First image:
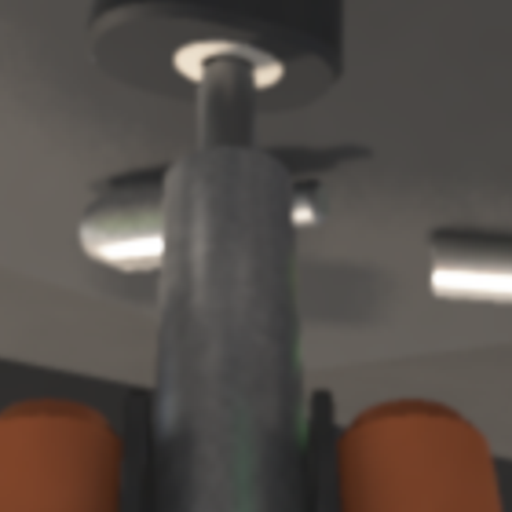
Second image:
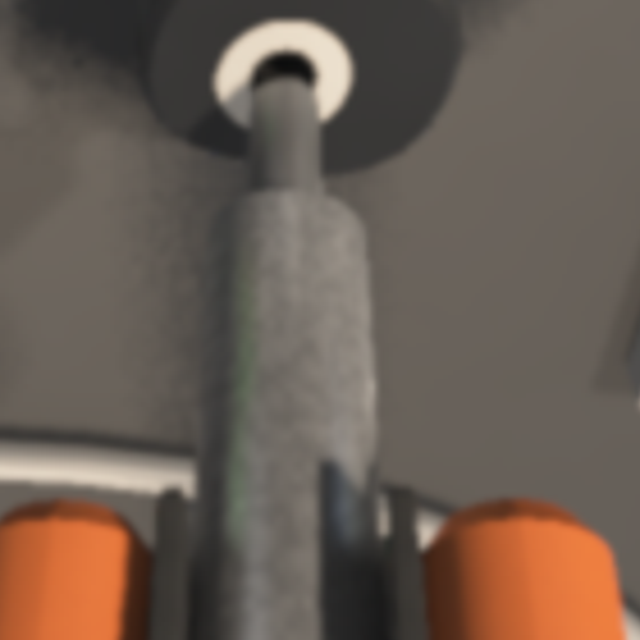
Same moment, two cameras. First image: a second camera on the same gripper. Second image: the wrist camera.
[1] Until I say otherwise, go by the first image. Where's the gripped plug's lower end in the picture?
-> [227, 69]
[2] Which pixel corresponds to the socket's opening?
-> [228, 65]
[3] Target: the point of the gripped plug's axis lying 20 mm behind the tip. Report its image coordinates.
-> [229, 299]
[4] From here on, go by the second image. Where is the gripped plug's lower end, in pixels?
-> [284, 92]
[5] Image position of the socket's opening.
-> [283, 78]
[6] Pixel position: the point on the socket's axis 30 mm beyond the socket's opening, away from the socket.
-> [333, 480]
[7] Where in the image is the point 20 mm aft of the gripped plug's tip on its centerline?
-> [286, 380]
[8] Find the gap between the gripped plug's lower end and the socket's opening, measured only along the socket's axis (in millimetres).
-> 0.6 mm
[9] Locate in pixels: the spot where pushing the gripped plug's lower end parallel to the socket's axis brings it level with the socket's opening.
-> [283, 86]
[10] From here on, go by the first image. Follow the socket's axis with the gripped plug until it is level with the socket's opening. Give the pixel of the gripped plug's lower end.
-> [228, 62]
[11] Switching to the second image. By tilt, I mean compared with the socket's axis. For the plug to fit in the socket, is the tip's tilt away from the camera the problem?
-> No
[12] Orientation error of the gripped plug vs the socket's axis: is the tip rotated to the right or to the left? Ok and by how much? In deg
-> right, 7°
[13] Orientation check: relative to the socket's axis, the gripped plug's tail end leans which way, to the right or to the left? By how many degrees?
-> left, 7°
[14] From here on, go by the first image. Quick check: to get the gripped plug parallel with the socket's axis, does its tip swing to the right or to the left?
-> right
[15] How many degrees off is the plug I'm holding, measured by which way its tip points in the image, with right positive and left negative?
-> -5°
